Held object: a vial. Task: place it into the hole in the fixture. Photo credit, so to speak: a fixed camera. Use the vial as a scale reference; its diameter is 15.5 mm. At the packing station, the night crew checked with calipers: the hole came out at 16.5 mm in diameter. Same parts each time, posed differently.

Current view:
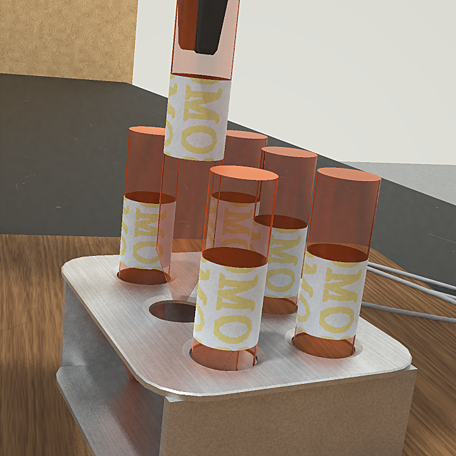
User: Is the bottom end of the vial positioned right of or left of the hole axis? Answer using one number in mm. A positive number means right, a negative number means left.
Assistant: 0.0
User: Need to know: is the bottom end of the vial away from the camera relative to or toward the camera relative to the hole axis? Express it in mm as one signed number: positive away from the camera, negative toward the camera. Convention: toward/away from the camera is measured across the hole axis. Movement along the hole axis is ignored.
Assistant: 0.0
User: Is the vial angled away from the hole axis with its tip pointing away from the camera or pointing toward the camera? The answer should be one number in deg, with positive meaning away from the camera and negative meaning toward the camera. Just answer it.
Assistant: 0
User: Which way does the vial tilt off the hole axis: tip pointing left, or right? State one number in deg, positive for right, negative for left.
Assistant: 0
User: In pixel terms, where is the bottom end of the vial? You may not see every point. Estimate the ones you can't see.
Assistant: [179, 299]

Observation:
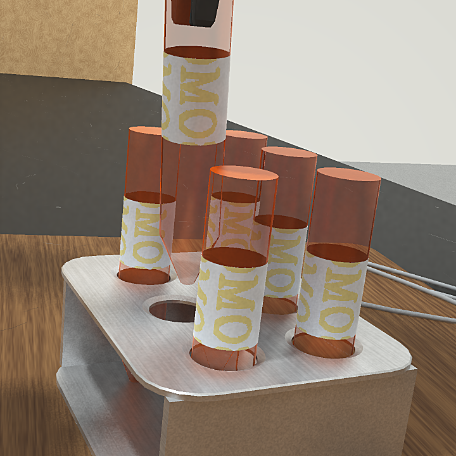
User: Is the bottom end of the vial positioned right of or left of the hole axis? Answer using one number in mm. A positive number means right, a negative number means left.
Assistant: +1.5
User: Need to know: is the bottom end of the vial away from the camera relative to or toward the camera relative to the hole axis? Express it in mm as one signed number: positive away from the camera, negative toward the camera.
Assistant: -4.8
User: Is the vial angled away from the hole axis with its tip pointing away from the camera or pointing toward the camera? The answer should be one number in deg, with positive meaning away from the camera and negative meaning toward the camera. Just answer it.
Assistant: +9
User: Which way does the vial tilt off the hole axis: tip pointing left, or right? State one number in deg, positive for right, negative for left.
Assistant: +3
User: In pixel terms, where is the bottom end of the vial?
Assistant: [187, 281]

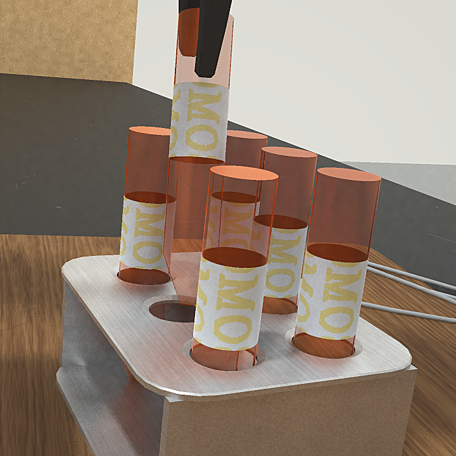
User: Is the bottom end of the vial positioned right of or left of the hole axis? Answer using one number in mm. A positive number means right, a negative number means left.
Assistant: +2.1
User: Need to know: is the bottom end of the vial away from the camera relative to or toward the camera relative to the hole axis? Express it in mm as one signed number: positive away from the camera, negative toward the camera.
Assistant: +0.9
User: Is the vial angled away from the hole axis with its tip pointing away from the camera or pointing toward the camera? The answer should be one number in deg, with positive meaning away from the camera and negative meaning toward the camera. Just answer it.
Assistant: -17
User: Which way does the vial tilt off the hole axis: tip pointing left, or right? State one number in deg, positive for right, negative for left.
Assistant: +2
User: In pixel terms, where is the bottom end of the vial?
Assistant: [187, 305]

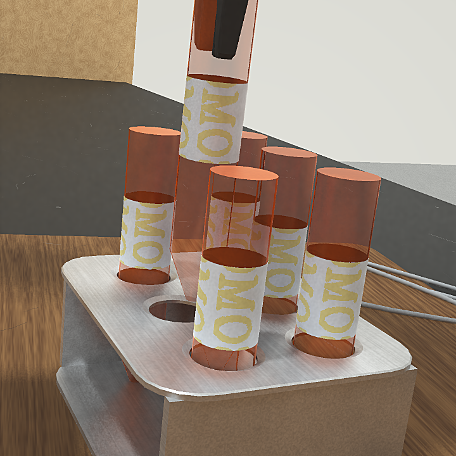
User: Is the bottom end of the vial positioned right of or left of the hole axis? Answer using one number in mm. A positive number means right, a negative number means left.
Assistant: +3.5
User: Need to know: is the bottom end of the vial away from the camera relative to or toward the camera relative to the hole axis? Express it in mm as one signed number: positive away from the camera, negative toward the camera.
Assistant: +1.4
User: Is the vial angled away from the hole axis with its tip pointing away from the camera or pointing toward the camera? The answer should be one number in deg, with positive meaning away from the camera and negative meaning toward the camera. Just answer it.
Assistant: +2
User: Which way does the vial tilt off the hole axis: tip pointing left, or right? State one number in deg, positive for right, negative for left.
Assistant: -1
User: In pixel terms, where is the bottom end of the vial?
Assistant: [192, 298]

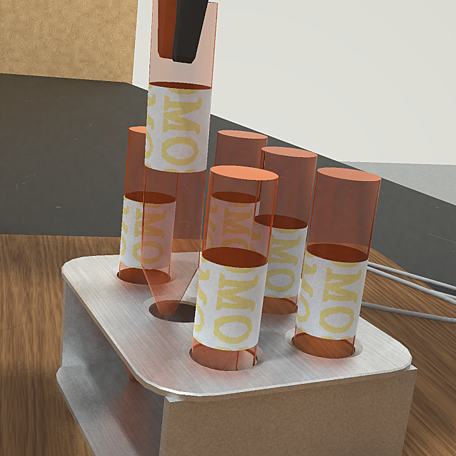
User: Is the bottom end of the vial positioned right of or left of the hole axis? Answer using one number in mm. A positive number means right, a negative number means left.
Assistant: -3.2
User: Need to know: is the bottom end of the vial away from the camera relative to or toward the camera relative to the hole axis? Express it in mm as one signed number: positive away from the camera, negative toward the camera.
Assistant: -4.6
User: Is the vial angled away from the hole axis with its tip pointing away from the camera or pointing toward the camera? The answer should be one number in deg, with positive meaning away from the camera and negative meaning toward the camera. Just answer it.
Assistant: +1
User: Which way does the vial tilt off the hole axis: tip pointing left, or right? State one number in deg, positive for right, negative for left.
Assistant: +2
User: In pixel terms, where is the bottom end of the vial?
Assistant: [166, 312]

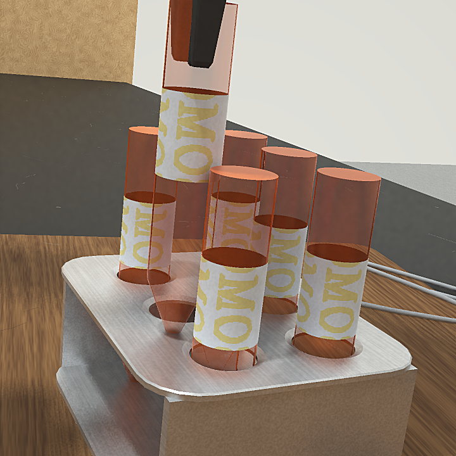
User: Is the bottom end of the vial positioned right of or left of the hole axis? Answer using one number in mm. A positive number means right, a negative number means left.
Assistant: -1.0
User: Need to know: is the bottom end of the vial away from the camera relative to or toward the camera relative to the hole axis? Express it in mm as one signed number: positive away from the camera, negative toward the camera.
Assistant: -16.1
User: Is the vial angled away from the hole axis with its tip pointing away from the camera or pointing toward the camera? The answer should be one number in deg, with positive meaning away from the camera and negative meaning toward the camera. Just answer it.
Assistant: 0
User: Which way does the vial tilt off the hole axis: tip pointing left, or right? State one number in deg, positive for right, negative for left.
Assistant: 0
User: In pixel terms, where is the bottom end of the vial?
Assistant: [173, 330]

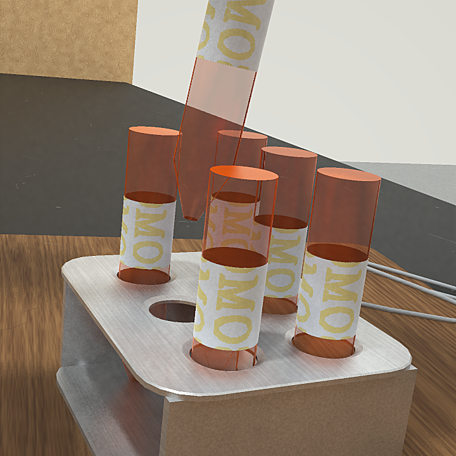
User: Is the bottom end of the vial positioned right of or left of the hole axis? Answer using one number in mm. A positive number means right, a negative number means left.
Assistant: +0.8
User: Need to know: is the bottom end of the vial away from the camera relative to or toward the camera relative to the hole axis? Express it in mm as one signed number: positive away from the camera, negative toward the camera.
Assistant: -4.6
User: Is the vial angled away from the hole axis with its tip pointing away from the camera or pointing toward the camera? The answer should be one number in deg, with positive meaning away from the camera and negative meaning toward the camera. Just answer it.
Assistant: -1
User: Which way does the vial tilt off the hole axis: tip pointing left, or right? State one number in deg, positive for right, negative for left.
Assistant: -7
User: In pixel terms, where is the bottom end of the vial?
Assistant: [190, 218]
